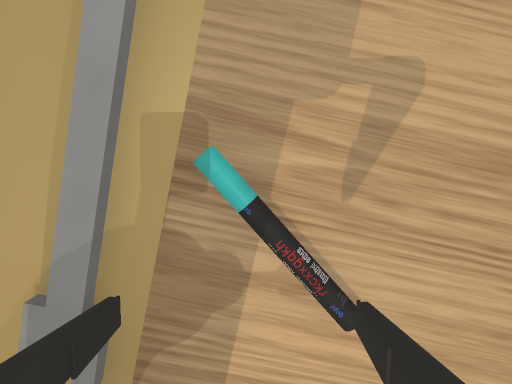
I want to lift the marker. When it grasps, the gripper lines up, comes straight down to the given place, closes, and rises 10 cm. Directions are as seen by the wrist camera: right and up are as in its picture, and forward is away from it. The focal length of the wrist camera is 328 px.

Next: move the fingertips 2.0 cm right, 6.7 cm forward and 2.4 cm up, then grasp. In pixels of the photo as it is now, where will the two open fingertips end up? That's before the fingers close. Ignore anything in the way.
(196, 234) and (354, 236)

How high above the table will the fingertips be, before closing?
0.6 cm

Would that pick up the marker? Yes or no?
Yes
